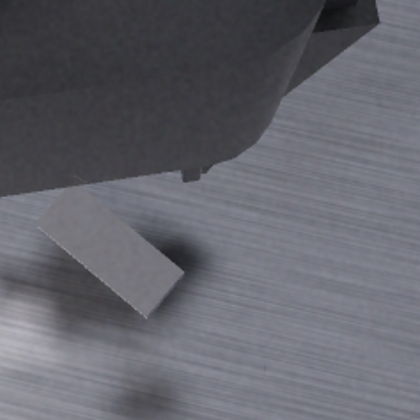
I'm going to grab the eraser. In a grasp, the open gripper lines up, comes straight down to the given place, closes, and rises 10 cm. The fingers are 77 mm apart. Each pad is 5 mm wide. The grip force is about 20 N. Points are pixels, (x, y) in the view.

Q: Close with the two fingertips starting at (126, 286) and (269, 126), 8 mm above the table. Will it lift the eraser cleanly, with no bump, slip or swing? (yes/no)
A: no
